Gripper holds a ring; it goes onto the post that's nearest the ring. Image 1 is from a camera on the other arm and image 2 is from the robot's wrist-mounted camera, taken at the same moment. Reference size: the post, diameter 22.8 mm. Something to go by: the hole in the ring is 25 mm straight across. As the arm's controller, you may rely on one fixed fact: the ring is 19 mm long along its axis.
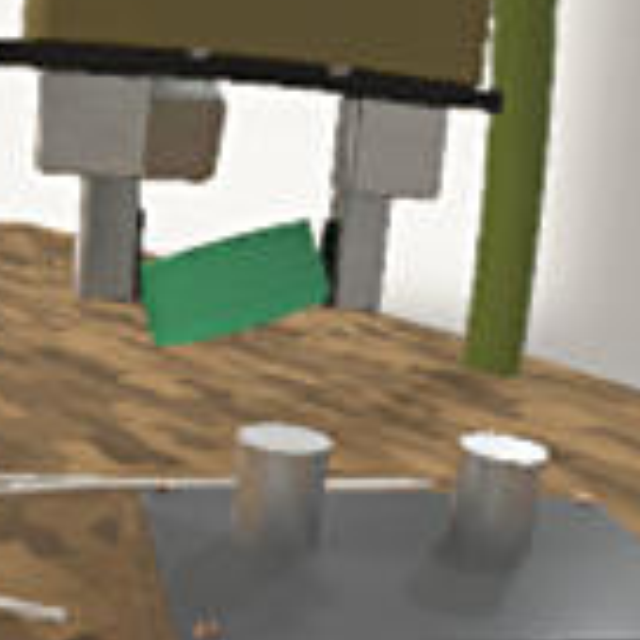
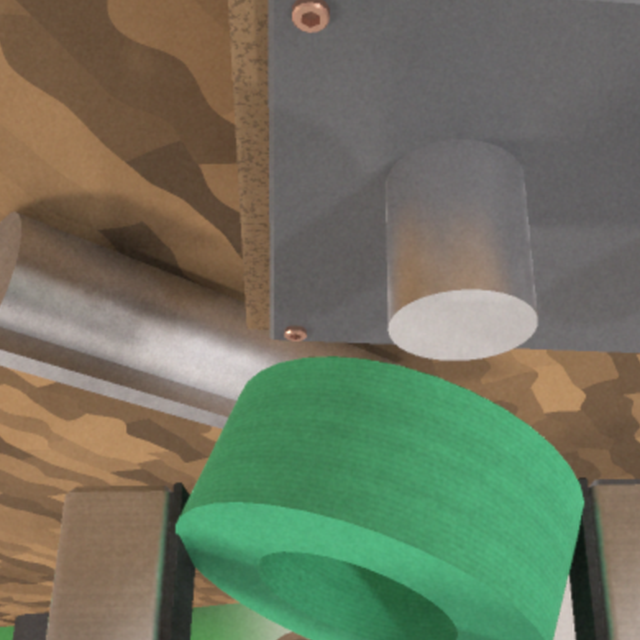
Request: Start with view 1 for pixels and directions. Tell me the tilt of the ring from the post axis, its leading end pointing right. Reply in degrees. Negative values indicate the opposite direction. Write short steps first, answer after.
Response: Leading end at [241, 317]
10 mm back along its center line: [230, 279]
If it were straight, that would be at [245, 278]
The difference has a component of 14.5 px left
At about 4.06 px/mm, that's 14.5 / 4.06 = 3.6 mm
Its tail end leans asin(3.6 / 10) = 21° that way, so its leading end points right
Answer: +21

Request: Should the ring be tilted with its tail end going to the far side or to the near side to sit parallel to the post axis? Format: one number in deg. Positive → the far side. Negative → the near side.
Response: -2

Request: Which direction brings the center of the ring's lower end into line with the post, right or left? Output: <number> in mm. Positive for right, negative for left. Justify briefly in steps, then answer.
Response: Leading end at [241, 317], post at [284, 437]
Gap along the axis ≈ 26.9 mm
Pushed straight on, it lands at [232, 422]
Its miss has a component of 53.8 px left
Scale that way ≈ 4.0 px/mm
Offset = 53.8 / 4.0 = 13.4 mm
Answer: +13.4

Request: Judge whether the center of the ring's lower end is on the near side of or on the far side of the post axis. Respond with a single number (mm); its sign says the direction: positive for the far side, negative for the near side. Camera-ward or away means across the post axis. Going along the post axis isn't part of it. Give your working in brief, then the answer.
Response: View 1: leading end at [241, 317], post at [284, 437]
View 2: leading end at [404, 466], post at [462, 327]
Let g be the gap along the axis, d the offset away from view 1's camera, and s the offset to the right in view 1
s ≈ -13.5 mm
In view 1 it looks 28.3 mm out along the axis: 0.96 g + 0.28 d + 0.01 s = 28.3
In view 2 it looks 17.2 mm out along the axis: 0.88 g - 0.43 d + 0.2 s = 17.2
Solving: g = 27.0 mm, d = 9.0 mm
Answer: +9.0

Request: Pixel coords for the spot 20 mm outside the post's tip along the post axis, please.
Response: [293, 358]

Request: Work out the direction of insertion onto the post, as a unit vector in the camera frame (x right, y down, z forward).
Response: [-0.09, 0.94, 0.33]

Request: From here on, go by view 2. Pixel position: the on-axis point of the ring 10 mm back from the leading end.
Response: [379, 535]

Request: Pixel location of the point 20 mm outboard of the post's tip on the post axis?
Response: [469, 450]

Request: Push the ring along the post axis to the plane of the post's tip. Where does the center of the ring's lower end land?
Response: [399, 285]
